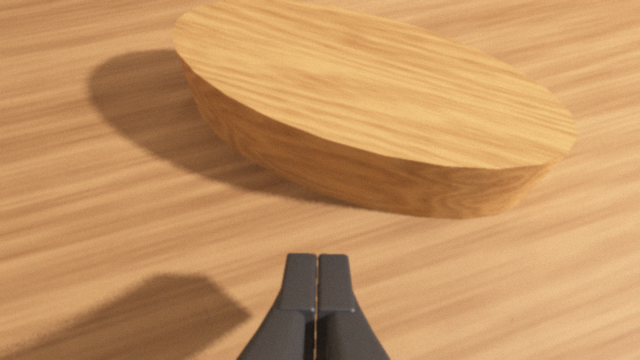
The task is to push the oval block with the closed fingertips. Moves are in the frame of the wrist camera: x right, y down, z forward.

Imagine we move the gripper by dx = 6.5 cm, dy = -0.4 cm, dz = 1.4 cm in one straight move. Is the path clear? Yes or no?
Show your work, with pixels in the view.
Path of the gripper's tip: (316, 282) to (505, 261)
Height above the table: 3.1 cm to 2.2 cm
Nothing is in the way.
Answer: Yes
